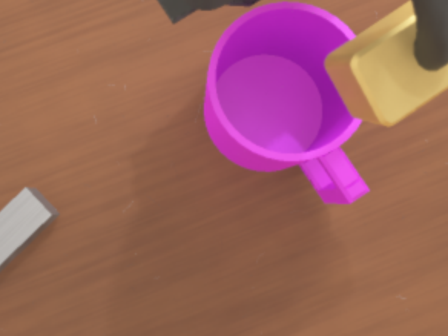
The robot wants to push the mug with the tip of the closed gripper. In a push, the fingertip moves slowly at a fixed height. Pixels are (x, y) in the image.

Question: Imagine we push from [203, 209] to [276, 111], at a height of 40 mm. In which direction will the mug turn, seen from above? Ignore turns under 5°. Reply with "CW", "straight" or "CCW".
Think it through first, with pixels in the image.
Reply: In the image, it goes mostly up.
The center of mass is at [279, 108].
The push's line passes through the center of mass.
Pushing up, through the center of mass, slides it with almost no turn.
Answer: straight
